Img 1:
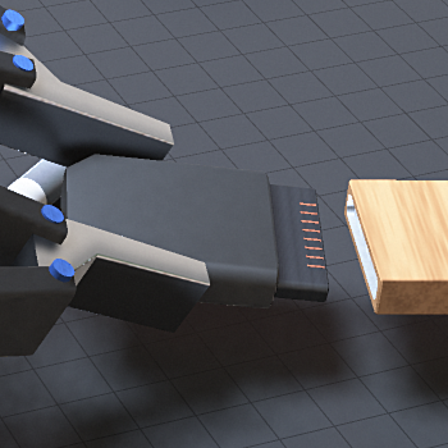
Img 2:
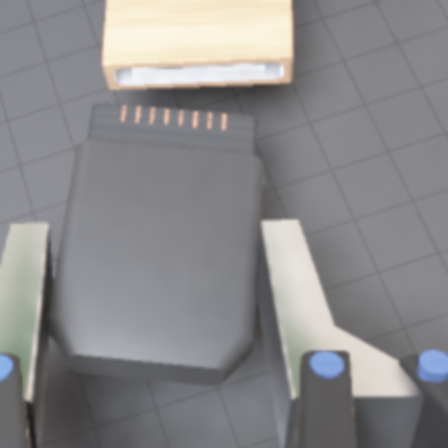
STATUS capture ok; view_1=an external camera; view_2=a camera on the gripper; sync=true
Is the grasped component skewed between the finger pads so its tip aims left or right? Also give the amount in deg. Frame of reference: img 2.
Right, 7°

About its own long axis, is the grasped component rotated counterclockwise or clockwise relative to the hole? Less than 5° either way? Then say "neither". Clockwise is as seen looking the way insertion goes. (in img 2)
Clockwise

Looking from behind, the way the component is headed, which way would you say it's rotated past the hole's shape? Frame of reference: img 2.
Clockwise.

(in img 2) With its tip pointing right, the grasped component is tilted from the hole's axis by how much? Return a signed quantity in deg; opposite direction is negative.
3

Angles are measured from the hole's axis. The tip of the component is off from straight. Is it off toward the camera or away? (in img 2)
away

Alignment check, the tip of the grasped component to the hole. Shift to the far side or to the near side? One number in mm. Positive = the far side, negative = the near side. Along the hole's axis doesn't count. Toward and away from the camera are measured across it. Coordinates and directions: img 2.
-3.3

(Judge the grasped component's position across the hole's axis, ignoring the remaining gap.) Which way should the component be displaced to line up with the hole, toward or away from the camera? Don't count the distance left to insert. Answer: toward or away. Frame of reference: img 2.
toward

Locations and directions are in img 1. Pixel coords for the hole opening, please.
[361, 245]

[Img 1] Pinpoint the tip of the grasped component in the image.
[320, 244]

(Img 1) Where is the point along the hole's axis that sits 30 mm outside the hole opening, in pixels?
[213, 245]

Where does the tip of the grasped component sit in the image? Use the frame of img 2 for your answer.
[174, 115]

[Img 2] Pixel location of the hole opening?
[197, 73]

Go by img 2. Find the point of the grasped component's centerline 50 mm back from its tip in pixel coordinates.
[147, 356]

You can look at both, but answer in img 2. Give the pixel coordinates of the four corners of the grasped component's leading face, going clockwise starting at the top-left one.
[92, 101], [258, 115], [255, 130], [92, 116]

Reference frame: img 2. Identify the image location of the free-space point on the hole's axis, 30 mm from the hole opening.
[194, 214]

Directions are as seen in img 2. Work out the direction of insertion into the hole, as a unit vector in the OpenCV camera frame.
[0.05, -0.91, 0.42]

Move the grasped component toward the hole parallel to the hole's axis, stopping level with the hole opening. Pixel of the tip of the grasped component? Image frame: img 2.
[175, 83]

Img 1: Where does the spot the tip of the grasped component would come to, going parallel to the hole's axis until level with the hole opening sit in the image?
[355, 244]
